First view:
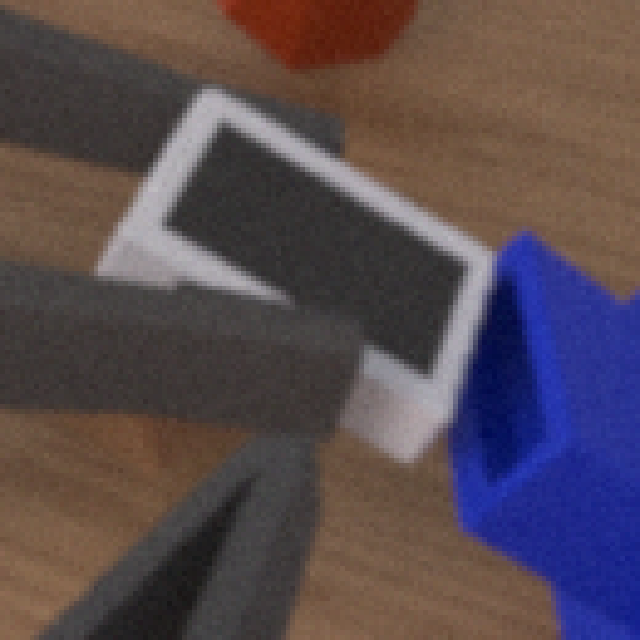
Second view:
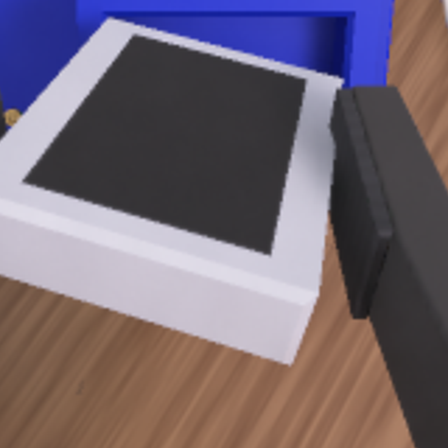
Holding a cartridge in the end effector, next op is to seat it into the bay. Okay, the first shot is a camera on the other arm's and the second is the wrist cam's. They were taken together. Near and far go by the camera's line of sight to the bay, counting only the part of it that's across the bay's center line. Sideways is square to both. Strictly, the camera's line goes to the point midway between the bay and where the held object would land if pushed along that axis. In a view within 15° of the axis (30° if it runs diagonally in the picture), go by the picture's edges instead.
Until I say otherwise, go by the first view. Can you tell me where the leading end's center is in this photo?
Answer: (459, 358)
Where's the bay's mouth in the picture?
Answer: (495, 372)
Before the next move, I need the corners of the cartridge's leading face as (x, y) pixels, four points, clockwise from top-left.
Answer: (496, 267), (449, 422), (420, 457), (469, 301)
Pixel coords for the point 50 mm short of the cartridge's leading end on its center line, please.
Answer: (189, 202)
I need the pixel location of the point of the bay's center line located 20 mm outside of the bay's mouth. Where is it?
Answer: (403, 310)
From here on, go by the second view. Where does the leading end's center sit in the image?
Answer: (218, 74)
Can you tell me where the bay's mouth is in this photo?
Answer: (227, 53)
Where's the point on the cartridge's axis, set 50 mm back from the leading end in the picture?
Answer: (141, 244)
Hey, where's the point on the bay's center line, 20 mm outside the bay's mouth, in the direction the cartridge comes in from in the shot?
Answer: (237, 80)
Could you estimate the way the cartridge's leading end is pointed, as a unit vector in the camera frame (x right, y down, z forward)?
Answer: [0.24, -0.49, 0.84]
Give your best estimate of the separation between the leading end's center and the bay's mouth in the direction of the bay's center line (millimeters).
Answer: 5.3 mm
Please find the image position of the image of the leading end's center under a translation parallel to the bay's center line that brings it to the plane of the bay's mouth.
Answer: (216, 67)
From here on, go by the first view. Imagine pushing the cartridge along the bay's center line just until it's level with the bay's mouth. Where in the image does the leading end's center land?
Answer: (483, 374)
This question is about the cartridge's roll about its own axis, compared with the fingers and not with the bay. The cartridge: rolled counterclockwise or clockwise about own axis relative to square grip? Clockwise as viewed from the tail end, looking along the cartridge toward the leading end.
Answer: Clockwise
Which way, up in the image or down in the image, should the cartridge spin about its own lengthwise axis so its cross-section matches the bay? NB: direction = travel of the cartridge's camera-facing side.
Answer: Up
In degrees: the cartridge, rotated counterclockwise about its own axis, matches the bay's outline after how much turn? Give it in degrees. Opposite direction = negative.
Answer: 11
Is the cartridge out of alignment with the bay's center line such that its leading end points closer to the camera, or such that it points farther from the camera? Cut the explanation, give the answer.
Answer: Closer
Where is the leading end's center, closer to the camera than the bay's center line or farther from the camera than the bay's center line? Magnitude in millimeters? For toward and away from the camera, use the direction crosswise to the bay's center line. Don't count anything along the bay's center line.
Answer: Farther, 3.0 mm
